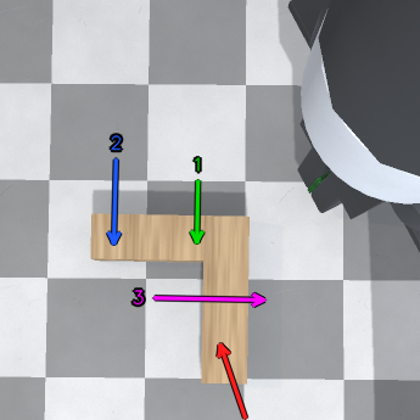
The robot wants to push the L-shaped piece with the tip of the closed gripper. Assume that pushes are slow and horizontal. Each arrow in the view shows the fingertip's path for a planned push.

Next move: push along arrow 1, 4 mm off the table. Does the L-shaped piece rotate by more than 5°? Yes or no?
No
